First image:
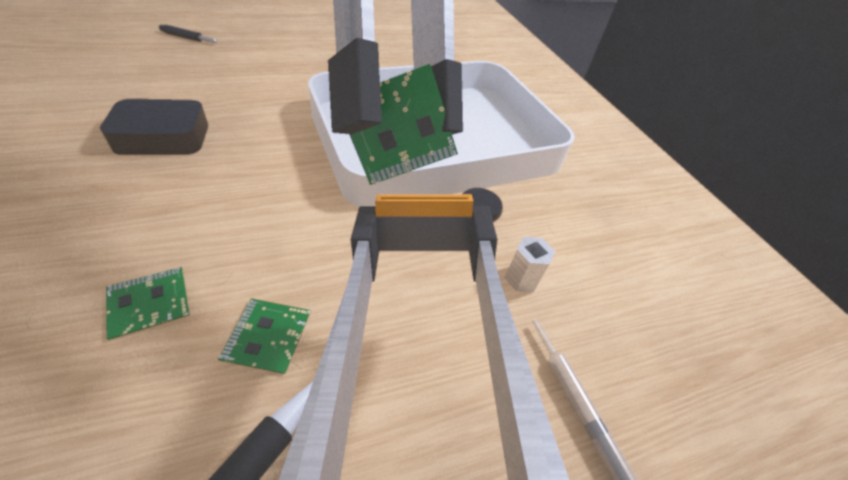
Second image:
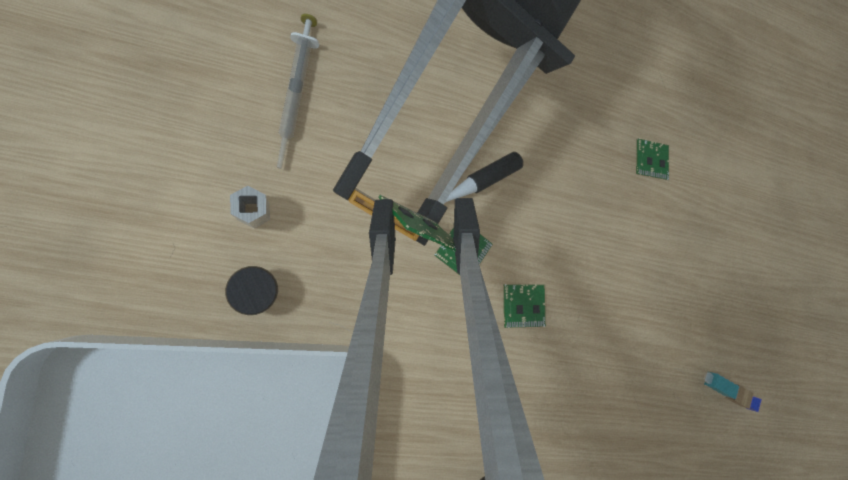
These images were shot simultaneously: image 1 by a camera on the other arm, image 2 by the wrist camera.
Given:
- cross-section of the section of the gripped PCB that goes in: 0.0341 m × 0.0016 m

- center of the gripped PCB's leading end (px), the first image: (413, 169)
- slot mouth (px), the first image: (423, 197)
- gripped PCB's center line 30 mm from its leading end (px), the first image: (383, 86)
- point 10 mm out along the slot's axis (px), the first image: (423, 174)
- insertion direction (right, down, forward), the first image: [0.00, 0.86, 0.50]
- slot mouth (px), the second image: (386, 217)
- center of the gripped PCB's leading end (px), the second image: (408, 210)
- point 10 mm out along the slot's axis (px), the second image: (389, 220)
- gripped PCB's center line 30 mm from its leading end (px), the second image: (437, 240)
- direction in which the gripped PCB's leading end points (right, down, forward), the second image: [-0.42, -0.47, 0.78]
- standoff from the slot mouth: 15.2 mm
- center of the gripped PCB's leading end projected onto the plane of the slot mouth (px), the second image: (402, 205)
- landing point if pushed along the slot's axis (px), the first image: (414, 207)
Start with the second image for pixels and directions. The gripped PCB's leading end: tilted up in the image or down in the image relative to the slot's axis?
up
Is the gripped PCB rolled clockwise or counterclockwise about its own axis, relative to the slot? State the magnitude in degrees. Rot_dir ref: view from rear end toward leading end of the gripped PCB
counterclockwise, 3°
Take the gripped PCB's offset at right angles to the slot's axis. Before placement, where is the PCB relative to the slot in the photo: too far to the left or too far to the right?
It's too far to the right.
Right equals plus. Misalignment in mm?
8.1 mm
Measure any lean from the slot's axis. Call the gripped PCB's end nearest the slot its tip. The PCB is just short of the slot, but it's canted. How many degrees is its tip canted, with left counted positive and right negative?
+13°
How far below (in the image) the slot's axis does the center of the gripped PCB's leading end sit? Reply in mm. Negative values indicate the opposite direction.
-5.6
